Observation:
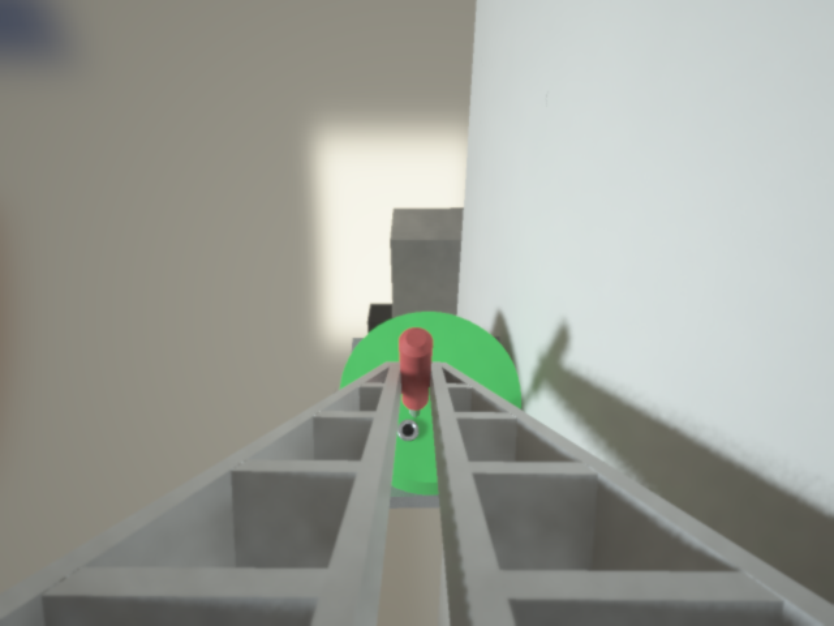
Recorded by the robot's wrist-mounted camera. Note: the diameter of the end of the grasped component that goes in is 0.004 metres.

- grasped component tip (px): (415, 417)
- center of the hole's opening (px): (408, 429)
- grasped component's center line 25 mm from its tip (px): (415, 391)
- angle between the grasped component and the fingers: 40.8 degrees
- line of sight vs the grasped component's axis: 19.4 degrees
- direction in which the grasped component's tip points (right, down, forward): [-0.01, 0.56, 0.83]
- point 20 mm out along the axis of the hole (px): (407, 412)
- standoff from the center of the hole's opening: 15.0 mm
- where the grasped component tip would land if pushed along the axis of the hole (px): (415, 429)
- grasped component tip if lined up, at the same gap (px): (407, 417)
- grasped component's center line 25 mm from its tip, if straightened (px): (415, 391)
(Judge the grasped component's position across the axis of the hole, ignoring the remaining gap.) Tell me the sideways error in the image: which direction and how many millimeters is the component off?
Right, 2.9 mm
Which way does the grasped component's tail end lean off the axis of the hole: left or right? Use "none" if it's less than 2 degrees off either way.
none
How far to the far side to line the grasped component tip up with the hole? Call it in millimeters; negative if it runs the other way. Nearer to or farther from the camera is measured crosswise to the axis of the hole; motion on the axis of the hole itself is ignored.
+0.1
